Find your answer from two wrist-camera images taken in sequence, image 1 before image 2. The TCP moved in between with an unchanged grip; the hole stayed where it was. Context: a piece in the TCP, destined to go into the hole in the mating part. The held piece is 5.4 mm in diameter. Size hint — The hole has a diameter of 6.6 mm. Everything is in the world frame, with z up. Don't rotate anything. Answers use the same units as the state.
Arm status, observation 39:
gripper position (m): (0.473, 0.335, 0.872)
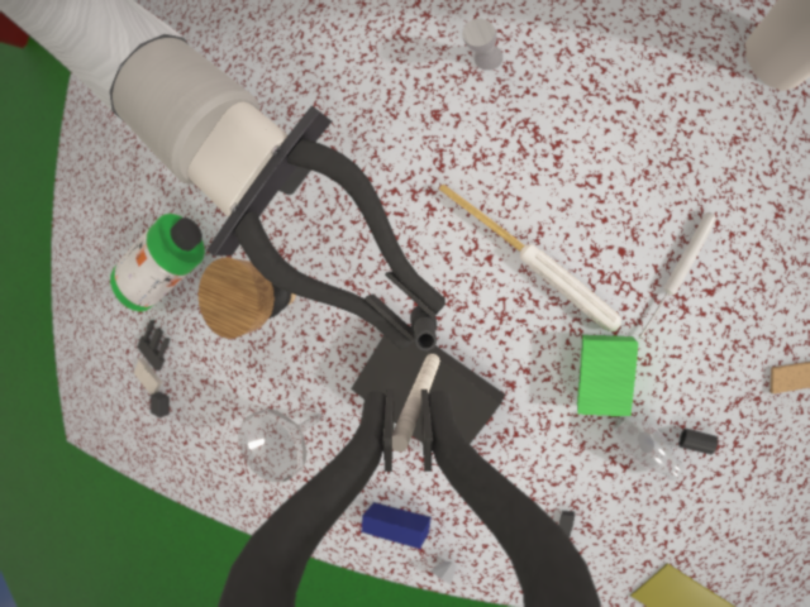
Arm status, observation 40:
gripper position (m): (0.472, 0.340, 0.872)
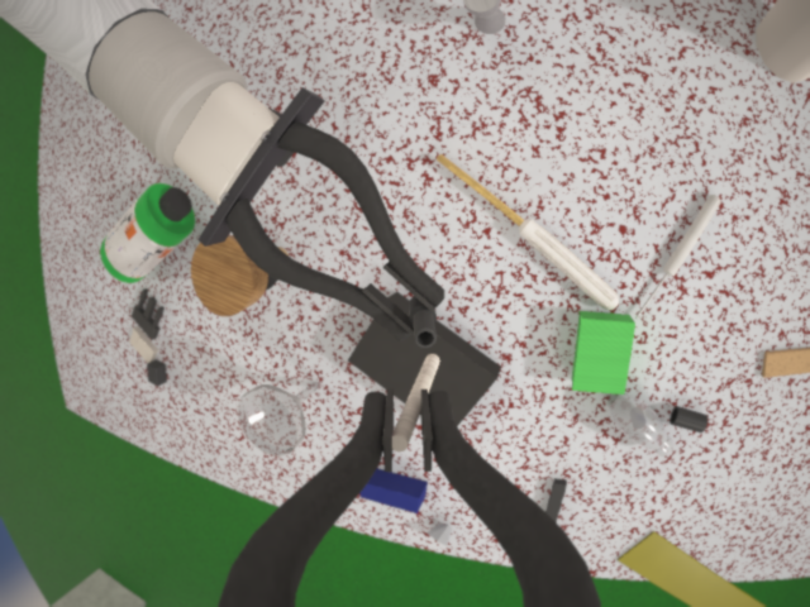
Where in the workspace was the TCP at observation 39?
(0.473, 0.335, 0.872)
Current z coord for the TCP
0.872 m
